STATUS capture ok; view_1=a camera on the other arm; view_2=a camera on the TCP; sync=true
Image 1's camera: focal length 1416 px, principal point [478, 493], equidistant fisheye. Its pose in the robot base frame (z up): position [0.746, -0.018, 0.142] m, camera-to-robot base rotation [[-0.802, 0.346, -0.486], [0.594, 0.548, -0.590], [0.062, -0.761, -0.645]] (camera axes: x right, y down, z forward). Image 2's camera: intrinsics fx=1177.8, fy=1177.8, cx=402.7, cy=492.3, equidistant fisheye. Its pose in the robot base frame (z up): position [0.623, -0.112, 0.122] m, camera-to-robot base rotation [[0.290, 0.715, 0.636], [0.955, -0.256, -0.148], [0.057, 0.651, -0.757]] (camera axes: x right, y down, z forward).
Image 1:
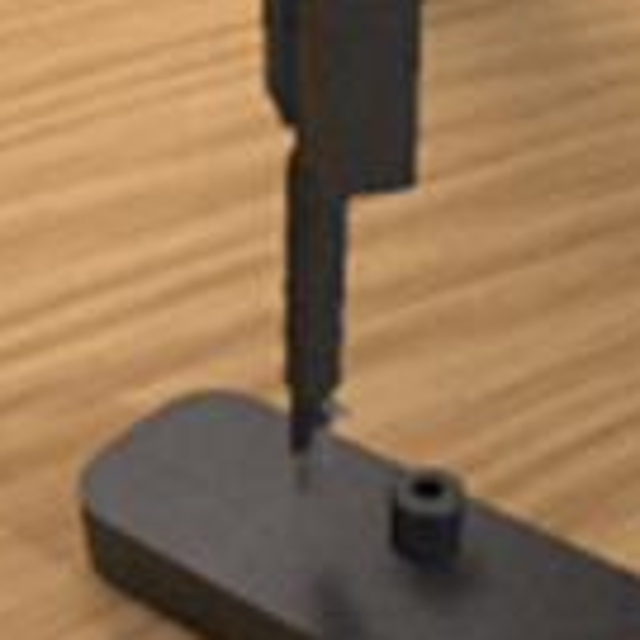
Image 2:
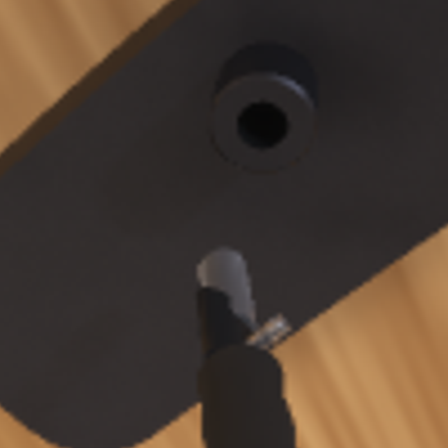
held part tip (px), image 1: [310, 482]
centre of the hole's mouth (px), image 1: [427, 488]
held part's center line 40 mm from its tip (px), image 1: [316, 241]
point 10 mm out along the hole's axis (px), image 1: [430, 428]
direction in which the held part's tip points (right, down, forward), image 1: [-0.10, 0.66, 0.74]
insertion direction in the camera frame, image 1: [-0.06, 0.76, 0.65]
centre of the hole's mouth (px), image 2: [262, 125]
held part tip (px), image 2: [222, 268]
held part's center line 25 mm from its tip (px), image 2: [247, 423]
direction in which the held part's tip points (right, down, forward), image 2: [-0.20, -0.65, 0.74]
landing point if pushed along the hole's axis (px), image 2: [222, 266]
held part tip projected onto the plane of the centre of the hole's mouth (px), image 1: [310, 485]
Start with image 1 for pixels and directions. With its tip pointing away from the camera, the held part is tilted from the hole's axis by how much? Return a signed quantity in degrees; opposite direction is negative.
+8
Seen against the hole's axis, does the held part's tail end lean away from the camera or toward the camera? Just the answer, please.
toward
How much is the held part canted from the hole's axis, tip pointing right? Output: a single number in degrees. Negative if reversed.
-2
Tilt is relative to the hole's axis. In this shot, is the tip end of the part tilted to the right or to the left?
It's tilted to the left.
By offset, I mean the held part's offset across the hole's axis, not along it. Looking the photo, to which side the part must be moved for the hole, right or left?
Right
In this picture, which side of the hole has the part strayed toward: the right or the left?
It has strayed toward the left.
